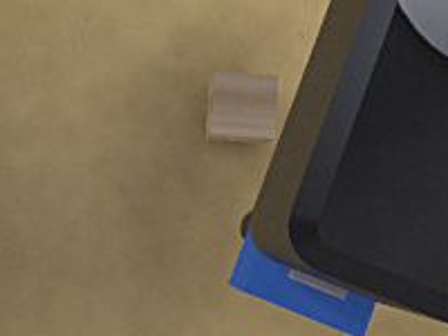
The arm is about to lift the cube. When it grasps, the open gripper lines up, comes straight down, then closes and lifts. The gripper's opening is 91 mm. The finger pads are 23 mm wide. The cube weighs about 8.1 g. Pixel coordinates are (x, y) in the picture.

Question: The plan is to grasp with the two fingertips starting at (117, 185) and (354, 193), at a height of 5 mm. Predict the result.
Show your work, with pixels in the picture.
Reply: Way in: clear.
Between the pads: nothing. They close 7 mm to the side of it.
Answer: The fingers miss it, and close on air.
